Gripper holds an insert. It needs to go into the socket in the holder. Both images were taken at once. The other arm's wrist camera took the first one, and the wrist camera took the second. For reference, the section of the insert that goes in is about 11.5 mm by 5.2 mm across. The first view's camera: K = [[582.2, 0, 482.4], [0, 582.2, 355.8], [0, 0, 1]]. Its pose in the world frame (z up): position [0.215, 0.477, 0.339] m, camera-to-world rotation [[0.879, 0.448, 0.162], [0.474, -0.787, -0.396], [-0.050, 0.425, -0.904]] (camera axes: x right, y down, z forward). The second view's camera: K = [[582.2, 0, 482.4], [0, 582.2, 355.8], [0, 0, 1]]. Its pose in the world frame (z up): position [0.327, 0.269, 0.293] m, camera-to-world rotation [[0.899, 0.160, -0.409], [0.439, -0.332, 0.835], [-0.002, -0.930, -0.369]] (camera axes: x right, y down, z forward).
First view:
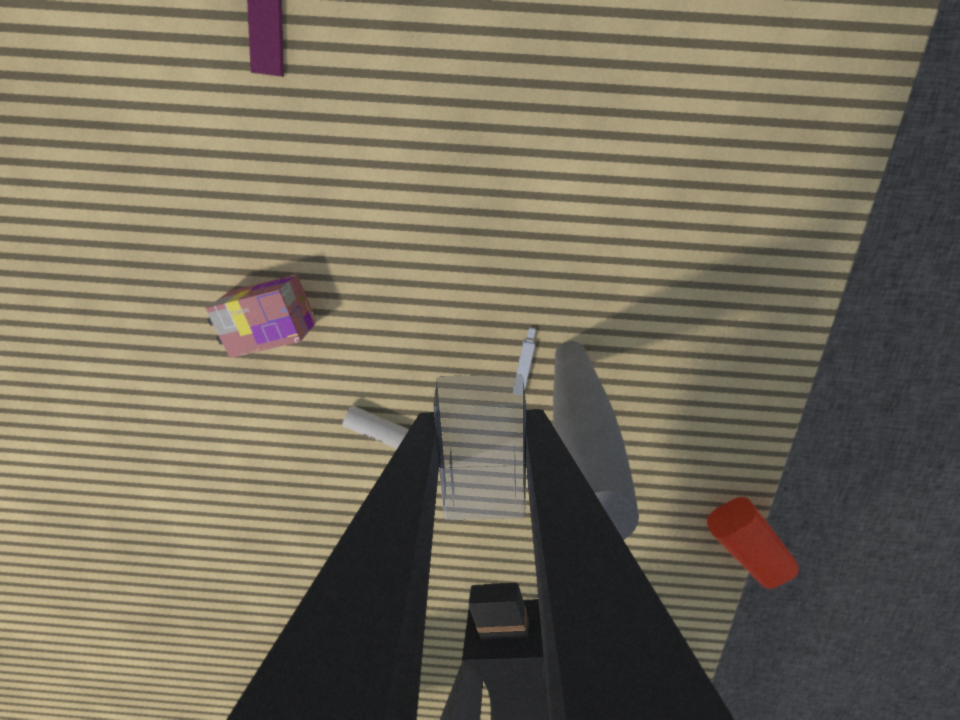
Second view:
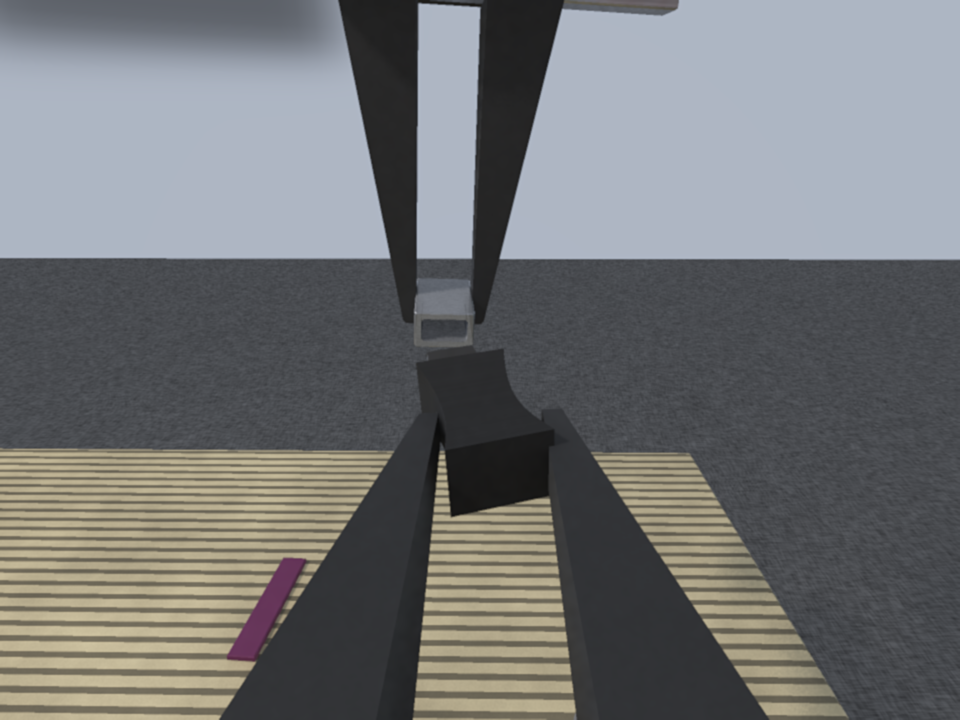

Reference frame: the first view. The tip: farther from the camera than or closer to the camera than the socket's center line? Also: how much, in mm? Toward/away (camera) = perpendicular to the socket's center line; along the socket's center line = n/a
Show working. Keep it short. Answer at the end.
The first view: tip at (493, 592), socket at (484, 502)
The second view: tip at (450, 357), socket at (444, 330)
Let g be the gap along the axis, d the offset away from the first view's camera, and s the offset to the right in the first view
s ≈ 1.0 mm
In the first view it looks 20.2 mm out along the axis: 0.71 g - 0.7 d = 20.2
In the second view it looks 6.5 mm out along the axis: 0.41 g + 0.91 d + 0.06 s = 6.5
Solving: g = 24.5 mm, d = -4.0 mm
So: Closer, 4.0 mm
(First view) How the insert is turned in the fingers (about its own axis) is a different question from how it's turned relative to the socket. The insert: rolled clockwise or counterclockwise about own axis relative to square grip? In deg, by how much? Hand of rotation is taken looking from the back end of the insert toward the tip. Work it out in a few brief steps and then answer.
Across its tip, its midline runs from (470, 594) to (516, 591)
Square in the fingers, that would run from (470, 594) to (516, 591)
So it's rolled about 0°
So: 0 degrees
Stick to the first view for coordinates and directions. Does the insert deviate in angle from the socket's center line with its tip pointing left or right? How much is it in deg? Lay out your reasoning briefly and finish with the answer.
Tip at (493, 592)
30 mm back along its center line: (517, 667)
If it were straight, that would be at (496, 670)
The difference has a component of 21.4 px right
At about 3.92 px/mm, that's 21.4 / 3.92 = 5.5 mm
Its back end leans asin(5.5 / 30) = 11° that way, so its tip points left
So: Left, 11 degrees
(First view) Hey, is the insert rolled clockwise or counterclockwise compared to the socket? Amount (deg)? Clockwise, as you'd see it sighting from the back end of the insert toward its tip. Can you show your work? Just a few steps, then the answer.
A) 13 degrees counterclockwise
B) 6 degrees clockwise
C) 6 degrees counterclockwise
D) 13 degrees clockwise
Across its tip, its midline runs from (470, 594) to (516, 591)
Matched to the socket, that would run from (469, 596) to (516, 589)
So it's rolled about 6° counterclockwise
So: C
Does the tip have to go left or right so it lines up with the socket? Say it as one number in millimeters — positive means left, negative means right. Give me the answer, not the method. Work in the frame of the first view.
1.0
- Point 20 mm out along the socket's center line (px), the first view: (487, 565)
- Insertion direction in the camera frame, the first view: [-0.04, -0.86, -0.50]
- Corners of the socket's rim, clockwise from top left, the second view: (421, 319), (468, 319), (467, 342), (420, 341)
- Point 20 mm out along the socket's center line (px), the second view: (445, 363)
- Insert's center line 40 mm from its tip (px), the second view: (494, 457)
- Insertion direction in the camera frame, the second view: [-0.07, -0.45, 0.89]
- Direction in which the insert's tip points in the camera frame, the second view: [-0.25, -0.46, 0.85]
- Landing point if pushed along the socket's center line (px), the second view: (448, 317)
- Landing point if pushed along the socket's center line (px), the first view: (490, 515)
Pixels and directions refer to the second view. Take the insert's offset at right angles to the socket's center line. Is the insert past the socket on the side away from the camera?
No
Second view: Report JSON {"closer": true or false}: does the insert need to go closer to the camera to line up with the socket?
{"closer": false}
